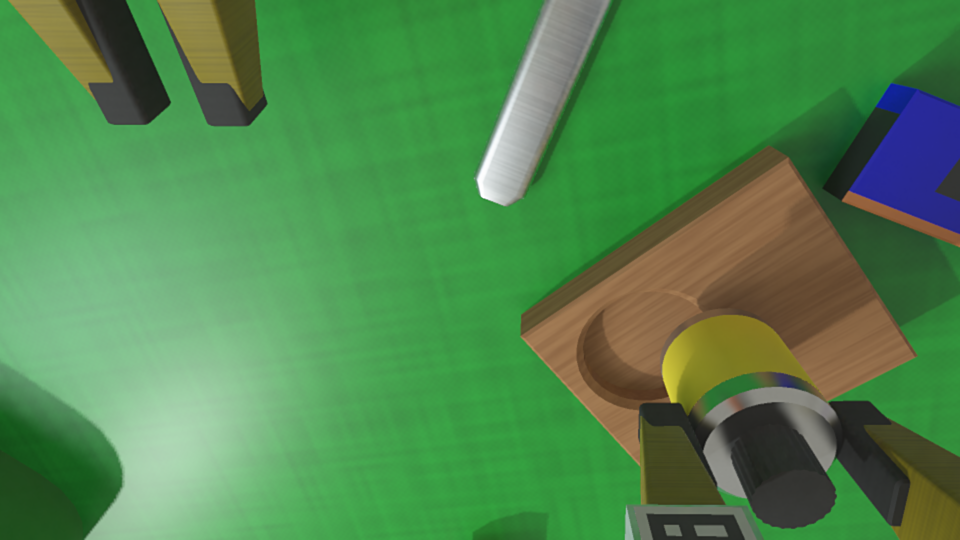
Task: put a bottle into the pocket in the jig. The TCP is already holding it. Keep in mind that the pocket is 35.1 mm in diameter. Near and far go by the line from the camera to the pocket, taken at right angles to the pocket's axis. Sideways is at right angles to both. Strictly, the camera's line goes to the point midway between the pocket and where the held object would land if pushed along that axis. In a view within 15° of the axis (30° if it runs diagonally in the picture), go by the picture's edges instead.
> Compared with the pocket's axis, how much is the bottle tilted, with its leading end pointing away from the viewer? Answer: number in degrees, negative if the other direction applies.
0
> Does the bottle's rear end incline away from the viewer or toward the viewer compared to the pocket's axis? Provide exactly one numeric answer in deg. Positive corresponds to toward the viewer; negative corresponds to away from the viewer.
0
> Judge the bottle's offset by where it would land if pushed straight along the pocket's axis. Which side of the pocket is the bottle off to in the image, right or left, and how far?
Right, 16 mm
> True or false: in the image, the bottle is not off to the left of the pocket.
True
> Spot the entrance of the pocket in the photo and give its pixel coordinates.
(649, 352)
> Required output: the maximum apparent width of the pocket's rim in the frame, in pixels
133 px
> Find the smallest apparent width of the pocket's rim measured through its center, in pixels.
108 px
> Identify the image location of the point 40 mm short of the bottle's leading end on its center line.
(777, 469)
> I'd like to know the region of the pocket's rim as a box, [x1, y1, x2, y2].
[583, 295, 716, 405]
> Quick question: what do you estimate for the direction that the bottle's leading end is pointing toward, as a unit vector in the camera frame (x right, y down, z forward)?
[0.08, -0.42, 0.90]
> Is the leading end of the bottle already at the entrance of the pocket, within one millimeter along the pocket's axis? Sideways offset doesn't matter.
no
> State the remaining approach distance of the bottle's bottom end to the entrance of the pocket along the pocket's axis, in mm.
5 mm
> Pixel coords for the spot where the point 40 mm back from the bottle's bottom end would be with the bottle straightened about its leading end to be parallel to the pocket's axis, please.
(777, 469)
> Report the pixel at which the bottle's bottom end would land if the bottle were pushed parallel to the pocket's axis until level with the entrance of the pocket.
(711, 343)
